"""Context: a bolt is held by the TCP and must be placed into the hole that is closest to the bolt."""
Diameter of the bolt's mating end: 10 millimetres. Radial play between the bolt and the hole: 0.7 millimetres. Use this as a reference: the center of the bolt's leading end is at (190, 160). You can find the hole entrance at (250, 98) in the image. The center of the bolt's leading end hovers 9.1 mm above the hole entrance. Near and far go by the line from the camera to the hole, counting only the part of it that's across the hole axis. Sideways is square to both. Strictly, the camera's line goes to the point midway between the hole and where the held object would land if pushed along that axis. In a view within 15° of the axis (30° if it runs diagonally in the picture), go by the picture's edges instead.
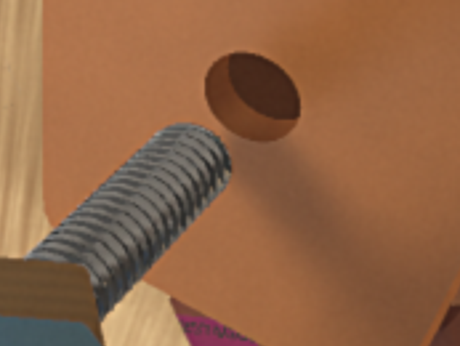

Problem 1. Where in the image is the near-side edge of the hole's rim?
(282, 68)
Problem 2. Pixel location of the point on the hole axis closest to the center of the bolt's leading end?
(201, 142)
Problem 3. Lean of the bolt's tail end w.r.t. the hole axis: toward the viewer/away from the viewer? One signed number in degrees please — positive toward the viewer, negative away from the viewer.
+12
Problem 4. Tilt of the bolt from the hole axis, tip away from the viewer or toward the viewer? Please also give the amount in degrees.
12° away
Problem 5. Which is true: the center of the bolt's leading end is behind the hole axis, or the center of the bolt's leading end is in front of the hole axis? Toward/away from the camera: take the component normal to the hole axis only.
Behind
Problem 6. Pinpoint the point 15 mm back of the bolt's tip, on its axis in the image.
(123, 227)
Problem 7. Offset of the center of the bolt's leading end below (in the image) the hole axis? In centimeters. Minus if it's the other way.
+0.06
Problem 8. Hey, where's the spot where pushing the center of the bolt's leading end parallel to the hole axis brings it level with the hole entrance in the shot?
(238, 116)
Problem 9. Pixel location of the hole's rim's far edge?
(221, 124)
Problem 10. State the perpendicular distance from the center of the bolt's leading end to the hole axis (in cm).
0.31
